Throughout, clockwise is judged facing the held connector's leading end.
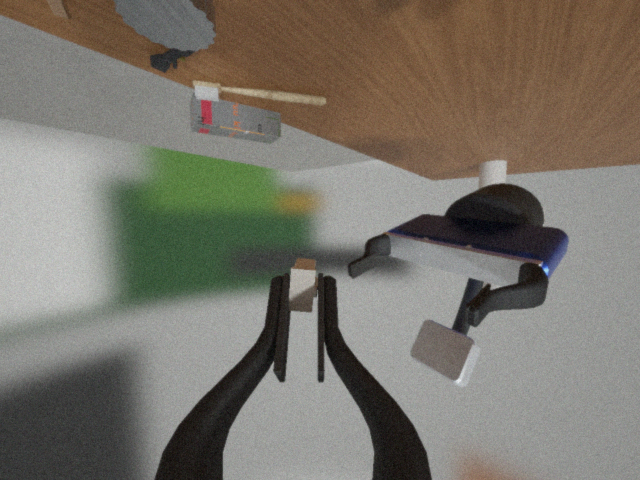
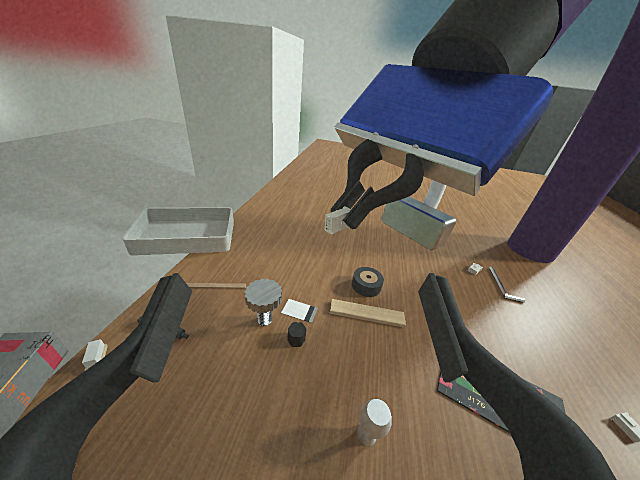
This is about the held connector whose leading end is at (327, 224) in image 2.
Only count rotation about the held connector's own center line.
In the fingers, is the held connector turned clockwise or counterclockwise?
counterclockwise
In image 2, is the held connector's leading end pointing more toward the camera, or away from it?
toward
